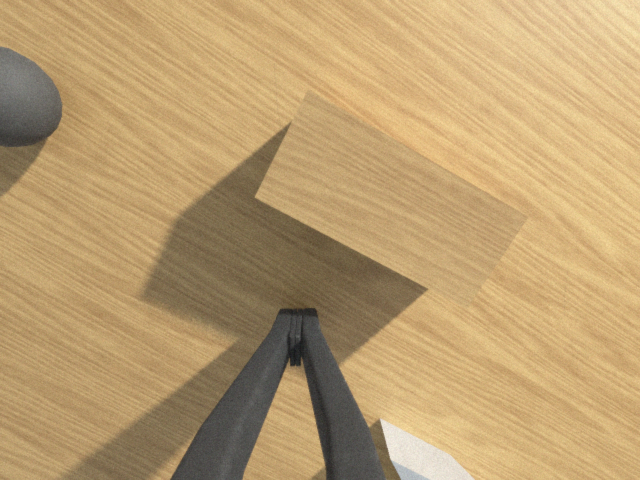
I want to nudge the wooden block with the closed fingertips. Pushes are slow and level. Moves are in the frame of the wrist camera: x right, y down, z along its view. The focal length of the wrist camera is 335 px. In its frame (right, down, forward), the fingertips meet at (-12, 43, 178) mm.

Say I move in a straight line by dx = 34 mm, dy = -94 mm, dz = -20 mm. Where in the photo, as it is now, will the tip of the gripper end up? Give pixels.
(367, 132)

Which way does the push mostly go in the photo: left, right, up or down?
up

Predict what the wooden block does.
It slides, and turns clockwise by about 50° (seen from above).
